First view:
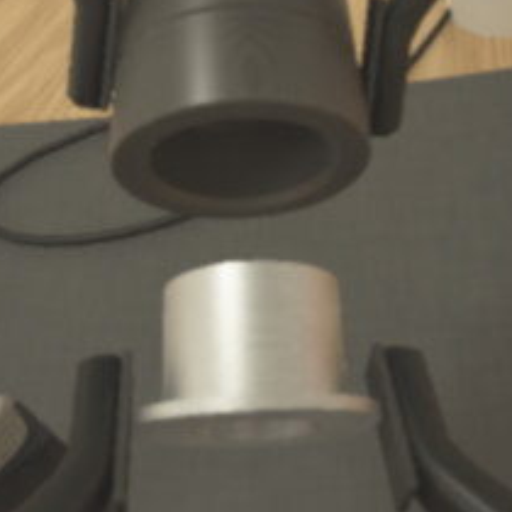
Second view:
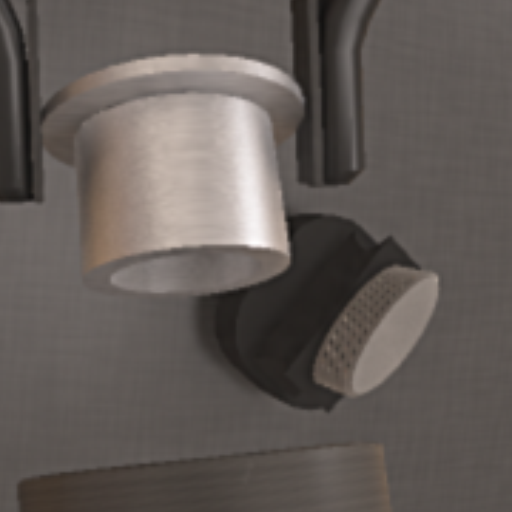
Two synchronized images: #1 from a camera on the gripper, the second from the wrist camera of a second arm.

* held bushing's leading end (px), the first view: (251, 292)
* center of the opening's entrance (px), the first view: (241, 169)
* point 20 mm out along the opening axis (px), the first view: (245, 277)
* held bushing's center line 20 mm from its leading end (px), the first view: (255, 418)
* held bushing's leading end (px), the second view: (186, 274)
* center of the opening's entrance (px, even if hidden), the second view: (199, 468)
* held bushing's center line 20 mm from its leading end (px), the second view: (172, 130)
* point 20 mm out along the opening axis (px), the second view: (184, 318)
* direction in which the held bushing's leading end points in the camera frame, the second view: [0.07, 0.90, -0.44]
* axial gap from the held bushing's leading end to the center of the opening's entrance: 24.5 mm
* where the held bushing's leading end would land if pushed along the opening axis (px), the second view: (206, 465)
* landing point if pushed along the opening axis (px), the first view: (244, 153)

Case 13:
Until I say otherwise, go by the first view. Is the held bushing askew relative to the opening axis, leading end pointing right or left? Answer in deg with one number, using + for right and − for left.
0.3

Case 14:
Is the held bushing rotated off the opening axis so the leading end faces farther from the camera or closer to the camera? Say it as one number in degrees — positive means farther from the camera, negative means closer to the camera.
1.5

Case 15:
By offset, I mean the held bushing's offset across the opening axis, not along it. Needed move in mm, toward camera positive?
-5.8 mm

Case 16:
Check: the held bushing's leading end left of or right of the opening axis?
right

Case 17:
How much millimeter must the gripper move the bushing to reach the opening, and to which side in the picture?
0.7 mm to the left
